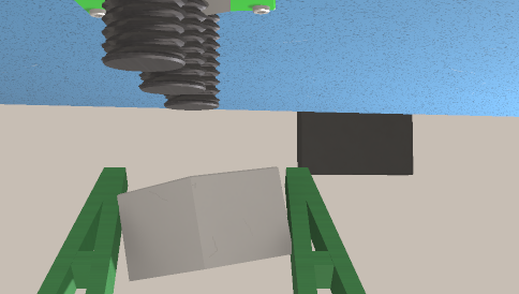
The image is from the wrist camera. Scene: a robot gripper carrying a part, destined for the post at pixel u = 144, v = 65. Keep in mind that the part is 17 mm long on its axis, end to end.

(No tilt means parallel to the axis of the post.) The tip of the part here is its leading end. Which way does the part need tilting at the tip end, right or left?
Right
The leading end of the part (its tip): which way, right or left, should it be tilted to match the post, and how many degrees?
Right, 9°
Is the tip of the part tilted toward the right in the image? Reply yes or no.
no
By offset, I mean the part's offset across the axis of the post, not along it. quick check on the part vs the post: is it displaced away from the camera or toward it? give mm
toward the camera, 17 mm
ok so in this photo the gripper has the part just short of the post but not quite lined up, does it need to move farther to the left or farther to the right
farther to the left
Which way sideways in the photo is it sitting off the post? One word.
right
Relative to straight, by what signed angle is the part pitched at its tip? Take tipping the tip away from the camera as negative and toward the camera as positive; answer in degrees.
-6°
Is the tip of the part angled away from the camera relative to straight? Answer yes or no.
yes
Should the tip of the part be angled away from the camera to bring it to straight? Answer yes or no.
no
